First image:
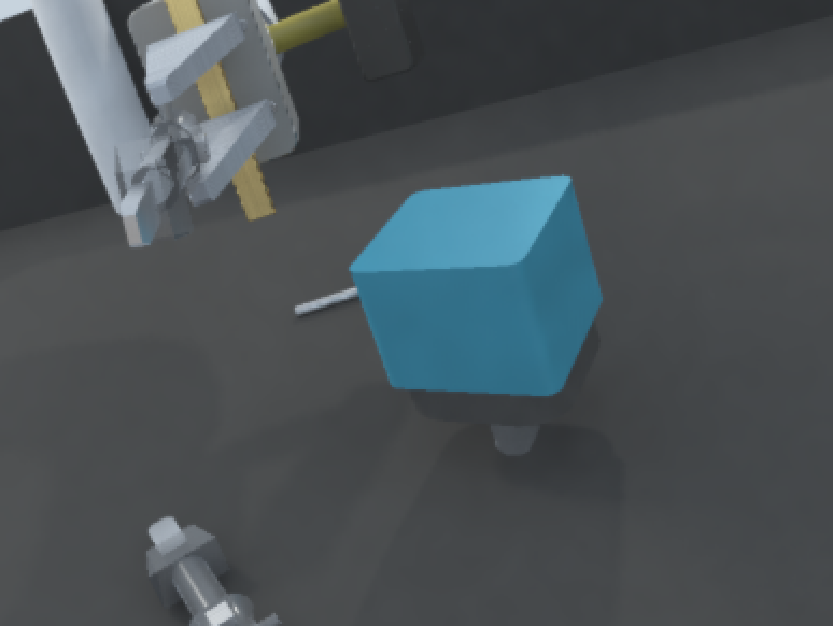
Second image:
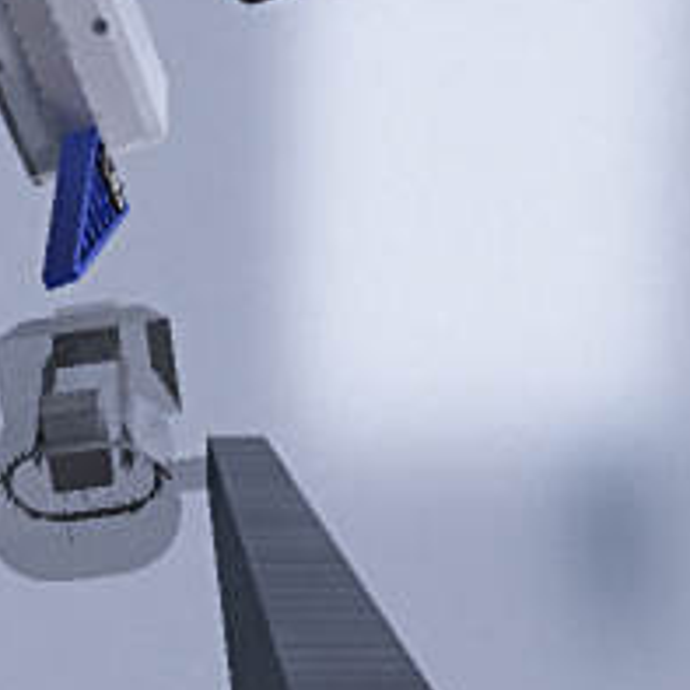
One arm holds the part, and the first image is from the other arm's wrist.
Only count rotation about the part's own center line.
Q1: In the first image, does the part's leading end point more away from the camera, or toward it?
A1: toward
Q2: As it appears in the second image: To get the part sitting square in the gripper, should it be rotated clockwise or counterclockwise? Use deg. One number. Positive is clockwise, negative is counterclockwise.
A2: 8.6
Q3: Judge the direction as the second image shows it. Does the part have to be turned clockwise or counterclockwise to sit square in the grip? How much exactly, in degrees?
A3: clockwise, 8.6°
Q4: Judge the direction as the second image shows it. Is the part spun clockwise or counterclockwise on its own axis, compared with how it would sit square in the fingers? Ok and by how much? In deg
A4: counterclockwise, 8.6°
